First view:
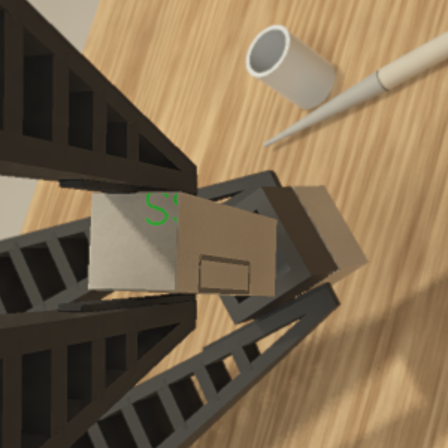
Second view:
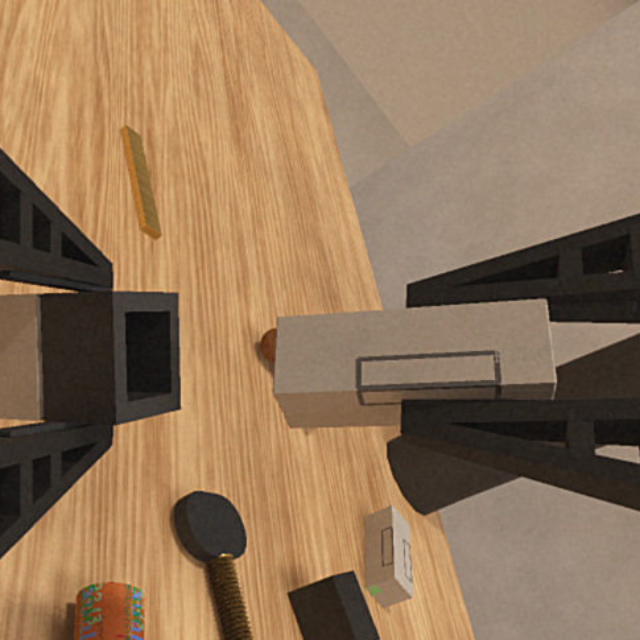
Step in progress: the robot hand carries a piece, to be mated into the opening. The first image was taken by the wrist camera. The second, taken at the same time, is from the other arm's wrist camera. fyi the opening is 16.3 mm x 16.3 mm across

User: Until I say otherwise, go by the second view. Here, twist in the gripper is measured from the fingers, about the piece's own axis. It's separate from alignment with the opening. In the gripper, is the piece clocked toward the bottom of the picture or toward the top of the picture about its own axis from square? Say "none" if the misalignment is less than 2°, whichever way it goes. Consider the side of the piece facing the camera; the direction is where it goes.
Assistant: none
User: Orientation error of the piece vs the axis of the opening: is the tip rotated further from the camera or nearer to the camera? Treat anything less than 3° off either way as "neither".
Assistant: Nearer
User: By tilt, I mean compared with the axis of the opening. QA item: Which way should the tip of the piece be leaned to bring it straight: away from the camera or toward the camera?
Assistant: The tip should be leaned 10° away from the camera.
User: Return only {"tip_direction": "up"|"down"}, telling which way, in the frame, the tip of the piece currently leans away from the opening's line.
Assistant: {"tip_direction": "down"}
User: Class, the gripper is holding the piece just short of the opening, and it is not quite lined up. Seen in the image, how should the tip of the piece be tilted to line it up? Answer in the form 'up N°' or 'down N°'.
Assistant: up 4°
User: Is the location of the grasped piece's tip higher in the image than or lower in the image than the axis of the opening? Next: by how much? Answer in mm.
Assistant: Lower, 3.3 mm
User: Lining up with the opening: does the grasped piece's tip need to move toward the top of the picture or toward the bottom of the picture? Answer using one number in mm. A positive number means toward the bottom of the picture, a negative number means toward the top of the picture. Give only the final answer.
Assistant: -3.3
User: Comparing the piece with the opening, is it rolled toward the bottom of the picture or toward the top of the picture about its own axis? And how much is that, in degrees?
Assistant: Up, 31°
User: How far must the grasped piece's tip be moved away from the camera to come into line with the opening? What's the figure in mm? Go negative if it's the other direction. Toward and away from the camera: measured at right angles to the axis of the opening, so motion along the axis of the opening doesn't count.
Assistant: -10.6
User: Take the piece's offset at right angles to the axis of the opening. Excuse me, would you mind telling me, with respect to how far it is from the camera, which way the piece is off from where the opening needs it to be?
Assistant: Too far from the camera
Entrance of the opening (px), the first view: [247, 257]
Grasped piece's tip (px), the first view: [240, 257]
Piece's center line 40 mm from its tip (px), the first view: [150, 243]
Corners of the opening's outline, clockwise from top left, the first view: [206, 244], [256, 209], [290, 269], [238, 304]
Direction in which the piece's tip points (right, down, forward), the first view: [0.31, 0.06, 0.95]
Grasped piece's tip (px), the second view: [282, 373]
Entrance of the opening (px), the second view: [149, 354]
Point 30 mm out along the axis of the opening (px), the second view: [299, 355]
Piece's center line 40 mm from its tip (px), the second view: [511, 363]
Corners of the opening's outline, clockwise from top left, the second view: [124, 311], [169, 310], [171, 393], [127, 402]
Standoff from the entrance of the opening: 22.8 mm
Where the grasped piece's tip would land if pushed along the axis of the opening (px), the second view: [176, 371]
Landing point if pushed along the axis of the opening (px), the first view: [289, 249]
